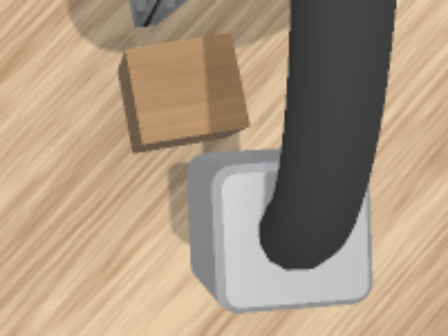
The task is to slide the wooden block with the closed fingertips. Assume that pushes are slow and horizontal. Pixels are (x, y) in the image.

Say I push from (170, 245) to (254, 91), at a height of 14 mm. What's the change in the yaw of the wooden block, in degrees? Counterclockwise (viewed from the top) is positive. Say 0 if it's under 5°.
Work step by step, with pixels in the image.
In the image, it goes mostly up.
The center of mass is at (179, 96).
The push's line passes right of the center of mass.
Pushing up, right of the center of mass, turns it counterclockwise.
Answer: 35
